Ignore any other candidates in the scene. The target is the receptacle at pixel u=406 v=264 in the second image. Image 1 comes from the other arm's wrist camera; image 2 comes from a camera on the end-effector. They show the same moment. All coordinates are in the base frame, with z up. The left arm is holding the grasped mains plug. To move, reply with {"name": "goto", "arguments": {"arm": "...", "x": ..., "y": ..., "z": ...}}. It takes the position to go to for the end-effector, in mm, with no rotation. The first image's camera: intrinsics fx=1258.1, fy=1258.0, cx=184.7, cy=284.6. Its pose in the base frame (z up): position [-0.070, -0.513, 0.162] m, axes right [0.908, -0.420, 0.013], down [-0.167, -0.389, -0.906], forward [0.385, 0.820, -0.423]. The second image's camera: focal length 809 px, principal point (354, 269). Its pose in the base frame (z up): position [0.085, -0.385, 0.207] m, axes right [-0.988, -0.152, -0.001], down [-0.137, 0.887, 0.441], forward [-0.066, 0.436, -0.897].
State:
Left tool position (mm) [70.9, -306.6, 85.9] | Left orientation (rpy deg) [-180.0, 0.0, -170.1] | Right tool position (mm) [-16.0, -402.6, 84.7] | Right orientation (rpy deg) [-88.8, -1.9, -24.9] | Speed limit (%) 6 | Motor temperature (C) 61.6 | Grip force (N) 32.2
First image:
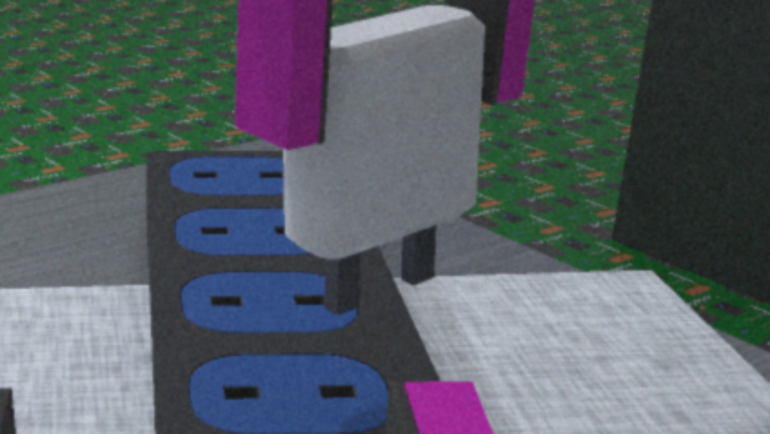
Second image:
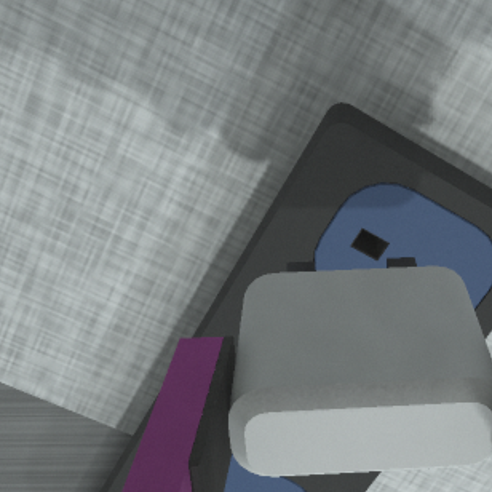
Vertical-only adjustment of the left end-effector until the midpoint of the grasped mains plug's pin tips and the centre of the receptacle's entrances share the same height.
{"name": "goto", "arguments": {"arm": "left", "x": 70.9, "y": -306.6, "z": 60.1}}
